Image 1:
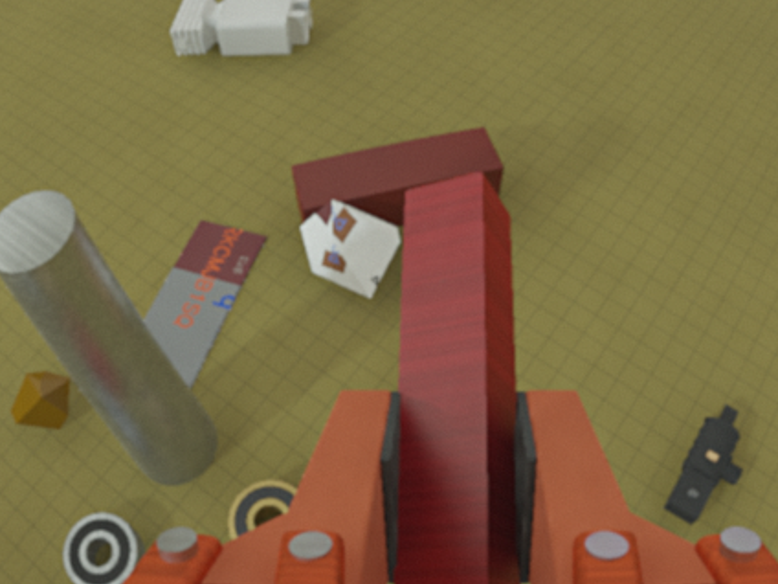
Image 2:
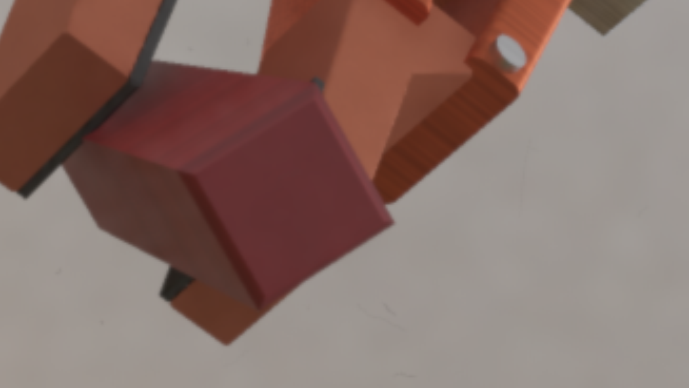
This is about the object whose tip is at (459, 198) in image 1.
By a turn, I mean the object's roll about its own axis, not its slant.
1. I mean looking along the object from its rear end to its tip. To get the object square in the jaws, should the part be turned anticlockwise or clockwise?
clockwise
